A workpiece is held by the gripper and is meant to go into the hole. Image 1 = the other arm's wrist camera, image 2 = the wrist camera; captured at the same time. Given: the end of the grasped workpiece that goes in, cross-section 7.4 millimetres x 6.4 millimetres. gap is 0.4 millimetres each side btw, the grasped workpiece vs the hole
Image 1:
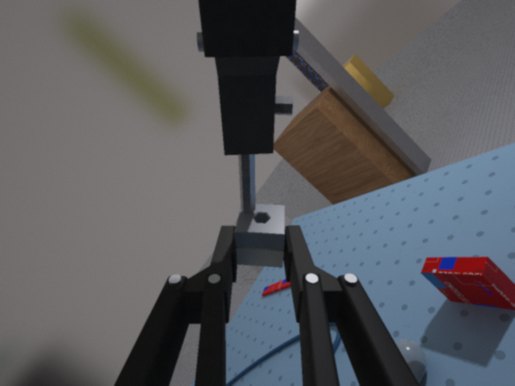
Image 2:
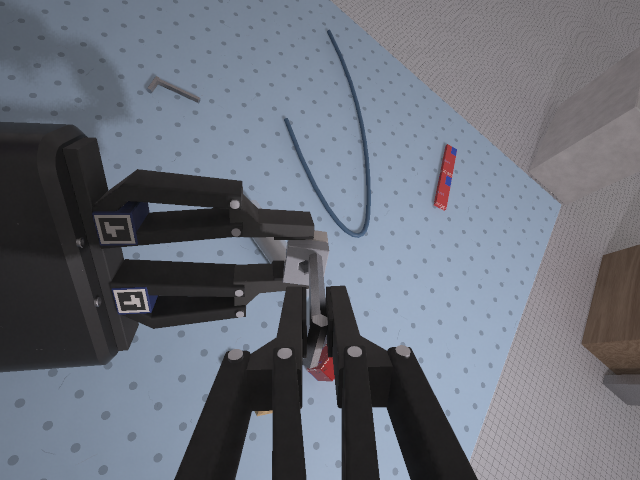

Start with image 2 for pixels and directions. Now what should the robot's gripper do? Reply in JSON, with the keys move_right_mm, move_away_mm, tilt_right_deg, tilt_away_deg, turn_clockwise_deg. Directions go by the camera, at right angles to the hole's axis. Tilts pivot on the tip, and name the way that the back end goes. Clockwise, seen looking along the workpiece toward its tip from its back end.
{"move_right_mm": -5.3, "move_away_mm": 6.1, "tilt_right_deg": 0, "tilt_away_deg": 0, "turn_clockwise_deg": -2}
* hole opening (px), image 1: [261, 217]
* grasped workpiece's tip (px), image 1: [248, 209]
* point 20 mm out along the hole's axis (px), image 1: [261, 183]
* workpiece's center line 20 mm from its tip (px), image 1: [247, 175]
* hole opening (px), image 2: [305, 267]
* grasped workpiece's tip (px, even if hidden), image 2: [315, 258]
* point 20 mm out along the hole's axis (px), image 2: [305, 289]
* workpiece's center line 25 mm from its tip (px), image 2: [316, 285]
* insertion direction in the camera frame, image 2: [-0.04, -0.46, 0.89]
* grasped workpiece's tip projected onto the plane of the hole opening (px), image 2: [315, 257]
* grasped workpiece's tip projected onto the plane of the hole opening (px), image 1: [248, 211]

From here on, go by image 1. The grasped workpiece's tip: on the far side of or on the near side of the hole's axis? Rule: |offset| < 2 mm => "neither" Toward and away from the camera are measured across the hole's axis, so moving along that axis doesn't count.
far side

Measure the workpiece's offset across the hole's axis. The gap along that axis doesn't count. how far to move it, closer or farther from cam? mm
closer, 4.8 mm
